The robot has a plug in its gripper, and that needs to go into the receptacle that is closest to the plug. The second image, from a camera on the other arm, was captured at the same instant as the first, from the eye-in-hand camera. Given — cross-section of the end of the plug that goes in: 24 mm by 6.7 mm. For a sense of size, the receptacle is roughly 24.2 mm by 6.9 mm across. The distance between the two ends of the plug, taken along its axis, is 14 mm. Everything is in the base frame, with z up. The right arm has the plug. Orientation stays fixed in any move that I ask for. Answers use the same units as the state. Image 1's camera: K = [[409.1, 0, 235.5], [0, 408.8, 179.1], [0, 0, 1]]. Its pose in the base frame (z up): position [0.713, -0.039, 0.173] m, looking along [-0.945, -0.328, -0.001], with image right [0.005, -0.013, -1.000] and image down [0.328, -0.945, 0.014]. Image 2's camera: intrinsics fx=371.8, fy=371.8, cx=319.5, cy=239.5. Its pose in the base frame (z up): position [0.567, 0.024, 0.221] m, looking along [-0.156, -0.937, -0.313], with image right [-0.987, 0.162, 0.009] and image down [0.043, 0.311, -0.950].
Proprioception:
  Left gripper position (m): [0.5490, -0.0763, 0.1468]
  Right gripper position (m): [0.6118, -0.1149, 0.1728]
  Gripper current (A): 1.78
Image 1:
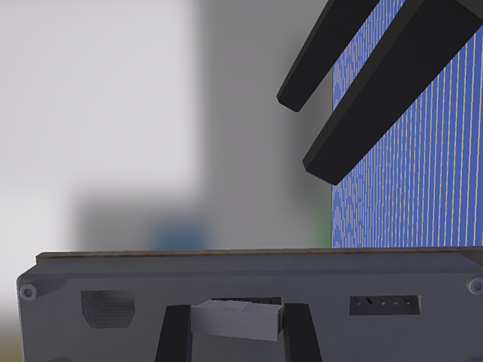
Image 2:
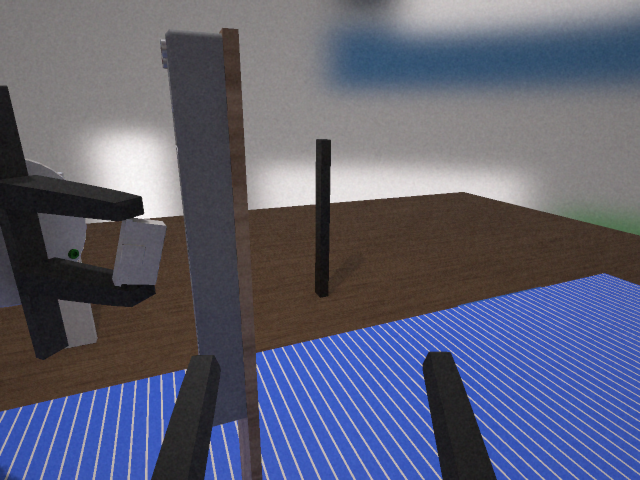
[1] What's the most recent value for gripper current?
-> 1.78 A
